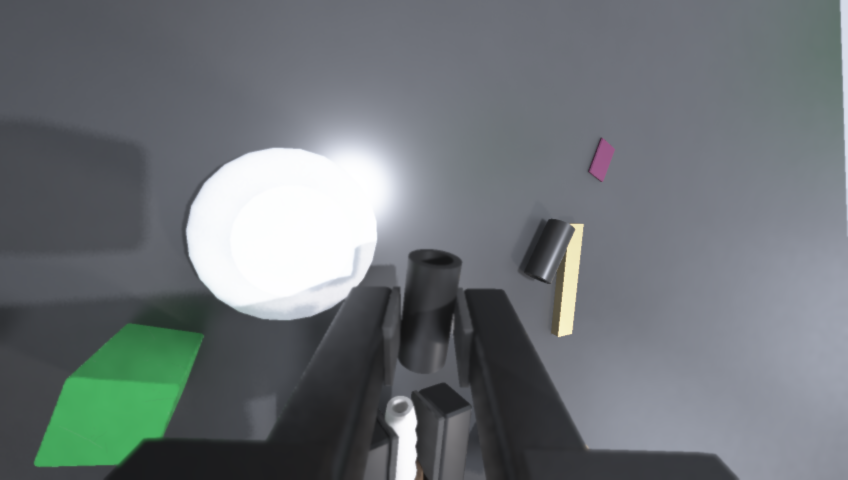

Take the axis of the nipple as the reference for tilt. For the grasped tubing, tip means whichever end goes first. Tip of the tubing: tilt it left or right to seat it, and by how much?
Right by 6°
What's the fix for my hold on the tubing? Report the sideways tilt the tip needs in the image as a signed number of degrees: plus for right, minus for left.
6°
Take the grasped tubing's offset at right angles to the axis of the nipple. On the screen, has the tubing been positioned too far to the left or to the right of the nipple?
It has been positioned too far to the right.
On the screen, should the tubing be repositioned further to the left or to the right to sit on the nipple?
It should be repositioned further to the left.
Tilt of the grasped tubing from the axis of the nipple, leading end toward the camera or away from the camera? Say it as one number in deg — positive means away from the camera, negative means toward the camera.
1
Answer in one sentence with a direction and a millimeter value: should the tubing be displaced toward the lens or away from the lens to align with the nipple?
It should be displaced 6.8 mm toward the lens.
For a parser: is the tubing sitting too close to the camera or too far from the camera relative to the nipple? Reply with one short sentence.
It is too far from the camera.
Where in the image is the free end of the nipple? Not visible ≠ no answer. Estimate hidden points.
(399, 406)
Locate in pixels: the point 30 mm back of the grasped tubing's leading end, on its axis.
(433, 272)
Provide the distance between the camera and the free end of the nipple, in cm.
10.9 cm
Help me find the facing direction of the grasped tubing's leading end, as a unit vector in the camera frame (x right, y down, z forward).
[-0.12, 0.95, 0.29]
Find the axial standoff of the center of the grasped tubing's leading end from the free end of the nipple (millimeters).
12.7 mm
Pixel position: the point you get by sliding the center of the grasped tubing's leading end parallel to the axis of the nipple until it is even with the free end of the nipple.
(421, 389)
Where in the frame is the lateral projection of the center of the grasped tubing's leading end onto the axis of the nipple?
(399, 372)
